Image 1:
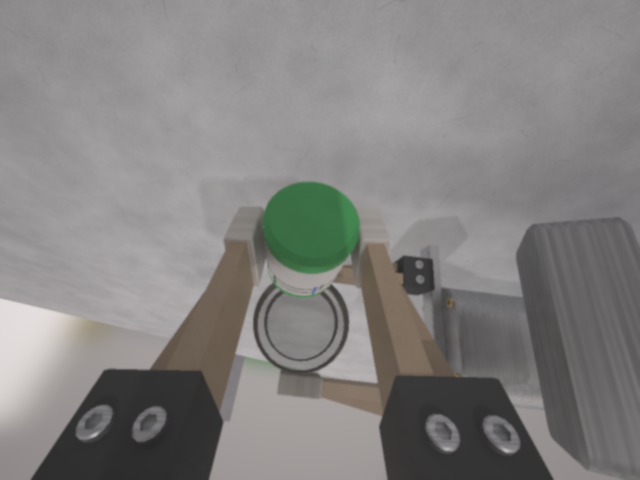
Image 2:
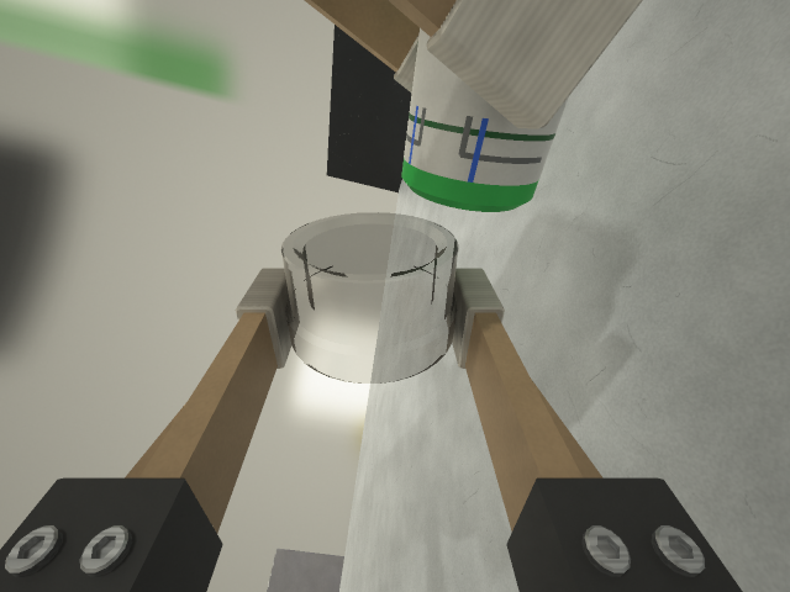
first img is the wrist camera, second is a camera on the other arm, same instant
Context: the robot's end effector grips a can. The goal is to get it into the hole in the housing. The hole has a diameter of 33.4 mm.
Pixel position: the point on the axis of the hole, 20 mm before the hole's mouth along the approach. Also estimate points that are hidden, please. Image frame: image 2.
[368, 152]
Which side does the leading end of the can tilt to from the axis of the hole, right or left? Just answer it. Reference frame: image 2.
Left
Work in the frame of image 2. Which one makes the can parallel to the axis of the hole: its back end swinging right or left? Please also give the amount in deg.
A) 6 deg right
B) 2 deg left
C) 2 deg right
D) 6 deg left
D
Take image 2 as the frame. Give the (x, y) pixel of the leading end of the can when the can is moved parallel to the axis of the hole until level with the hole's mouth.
[458, 234]
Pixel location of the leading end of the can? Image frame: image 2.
[463, 191]
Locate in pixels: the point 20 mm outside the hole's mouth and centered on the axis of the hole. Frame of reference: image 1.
[301, 316]
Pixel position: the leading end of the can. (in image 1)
[302, 264]
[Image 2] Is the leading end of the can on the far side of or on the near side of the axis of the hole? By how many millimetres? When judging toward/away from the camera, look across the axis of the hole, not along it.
Far side, 4.7 mm
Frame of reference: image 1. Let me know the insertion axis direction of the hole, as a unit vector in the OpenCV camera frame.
[-0.04, 0.37, 0.93]
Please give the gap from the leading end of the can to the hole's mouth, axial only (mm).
11.0 mm
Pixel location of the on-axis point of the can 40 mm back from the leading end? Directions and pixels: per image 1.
[312, 218]
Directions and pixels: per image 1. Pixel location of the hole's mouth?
[301, 319]
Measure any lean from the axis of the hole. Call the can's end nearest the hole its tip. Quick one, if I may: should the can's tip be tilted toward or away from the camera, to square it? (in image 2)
Toward
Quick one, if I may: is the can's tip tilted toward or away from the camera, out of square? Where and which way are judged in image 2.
Away
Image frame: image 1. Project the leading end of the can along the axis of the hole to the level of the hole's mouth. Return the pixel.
[301, 270]
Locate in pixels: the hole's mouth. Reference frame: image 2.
[370, 238]
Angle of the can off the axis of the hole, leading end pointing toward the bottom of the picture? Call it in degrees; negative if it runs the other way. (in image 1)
5
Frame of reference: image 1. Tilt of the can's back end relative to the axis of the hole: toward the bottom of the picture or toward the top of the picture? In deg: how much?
Up, 5 deg
